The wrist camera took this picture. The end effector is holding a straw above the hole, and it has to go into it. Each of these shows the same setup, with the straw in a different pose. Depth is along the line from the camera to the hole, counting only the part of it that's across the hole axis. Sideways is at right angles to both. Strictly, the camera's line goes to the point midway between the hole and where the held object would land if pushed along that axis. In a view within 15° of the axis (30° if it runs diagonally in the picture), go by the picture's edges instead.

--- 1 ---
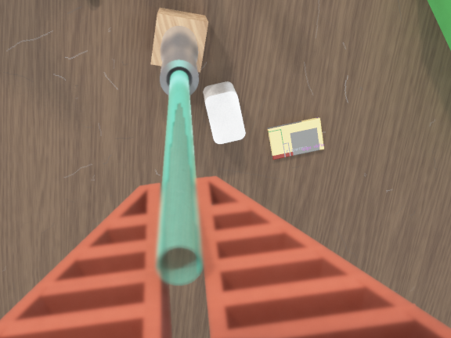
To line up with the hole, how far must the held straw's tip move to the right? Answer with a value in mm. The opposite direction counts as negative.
0.0
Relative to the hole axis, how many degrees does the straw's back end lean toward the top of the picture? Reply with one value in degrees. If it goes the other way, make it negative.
0
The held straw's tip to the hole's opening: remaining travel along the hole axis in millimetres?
Can't tell exactly from nearly end-on: roughly 0 to 19 mm. A look from the side would help.

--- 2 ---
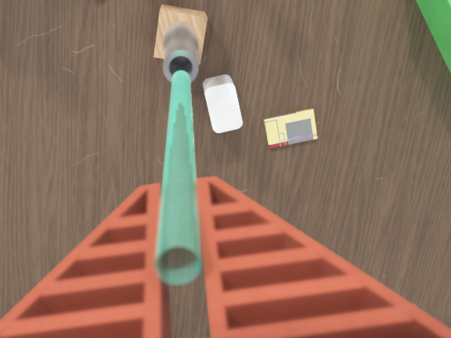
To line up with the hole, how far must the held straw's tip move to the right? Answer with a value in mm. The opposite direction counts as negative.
-0.1
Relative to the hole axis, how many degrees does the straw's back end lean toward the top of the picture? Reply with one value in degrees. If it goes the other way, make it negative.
0
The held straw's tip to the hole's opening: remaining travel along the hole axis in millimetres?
Can't tell exactly from nearly end-on: roughly 18 to 42 mm. A look from the side would help.

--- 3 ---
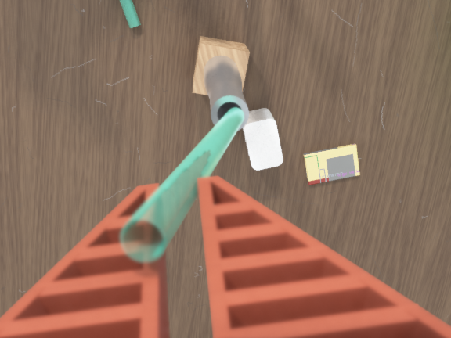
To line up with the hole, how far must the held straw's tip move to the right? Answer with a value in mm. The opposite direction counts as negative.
-2.1
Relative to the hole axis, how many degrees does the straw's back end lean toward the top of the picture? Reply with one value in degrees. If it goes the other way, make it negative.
7
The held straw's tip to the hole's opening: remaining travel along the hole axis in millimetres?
Can't tell exactly from nearly end-on: roughly 0 to 20 mm. A look from the side would help.

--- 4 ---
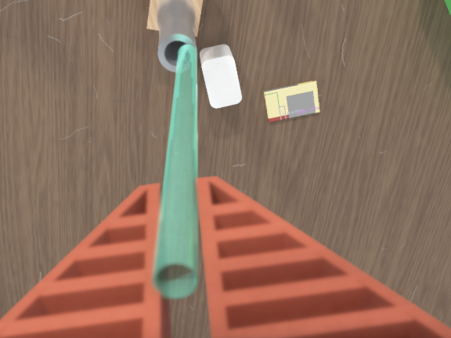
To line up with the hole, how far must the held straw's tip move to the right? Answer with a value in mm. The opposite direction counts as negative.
-3.7
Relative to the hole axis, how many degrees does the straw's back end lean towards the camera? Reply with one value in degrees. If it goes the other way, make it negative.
0
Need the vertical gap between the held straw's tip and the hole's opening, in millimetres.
3.1 mm

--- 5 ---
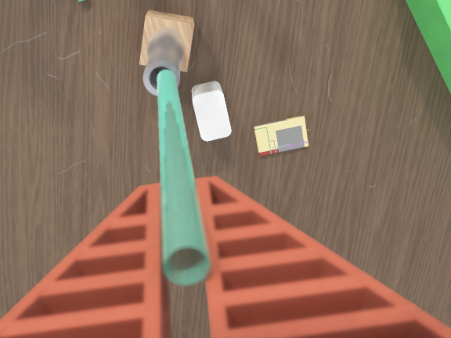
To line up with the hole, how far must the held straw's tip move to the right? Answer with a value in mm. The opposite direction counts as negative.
-2.4
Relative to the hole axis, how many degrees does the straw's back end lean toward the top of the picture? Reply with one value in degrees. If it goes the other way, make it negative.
0
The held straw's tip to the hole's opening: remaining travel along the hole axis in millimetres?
Can't tell exactly from nearly end-on: roughly 11 to 34 mm. A look from the side would help.

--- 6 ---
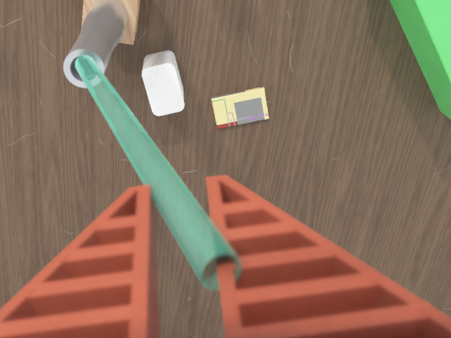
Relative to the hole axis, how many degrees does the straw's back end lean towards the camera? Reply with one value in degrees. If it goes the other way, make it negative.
10
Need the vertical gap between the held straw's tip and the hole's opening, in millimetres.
3.9 mm

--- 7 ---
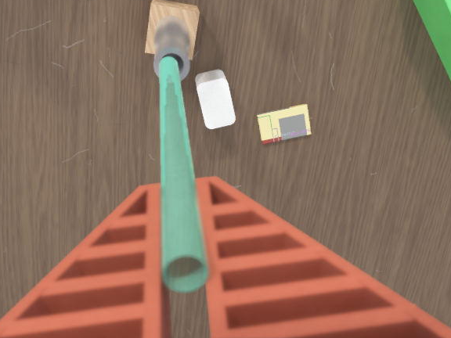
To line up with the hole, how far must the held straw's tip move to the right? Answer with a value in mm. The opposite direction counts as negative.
1.0
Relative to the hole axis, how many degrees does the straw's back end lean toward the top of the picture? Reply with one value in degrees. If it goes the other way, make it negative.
-2
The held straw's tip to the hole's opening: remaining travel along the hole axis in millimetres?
Can't tell exactly from nearly end-on: roughly 15 to 38 mm. A look from the side would help.

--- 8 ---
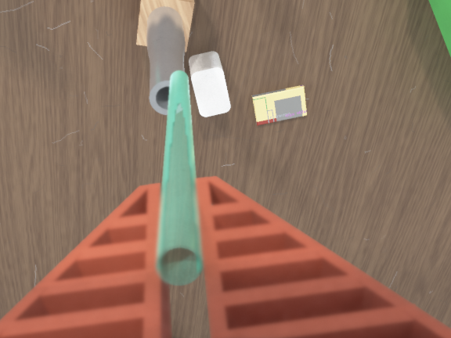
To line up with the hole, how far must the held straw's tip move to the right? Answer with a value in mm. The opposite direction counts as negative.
-4.6
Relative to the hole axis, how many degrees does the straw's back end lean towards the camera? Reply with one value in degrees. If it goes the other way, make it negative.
11
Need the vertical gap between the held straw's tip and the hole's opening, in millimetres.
0.8 mm
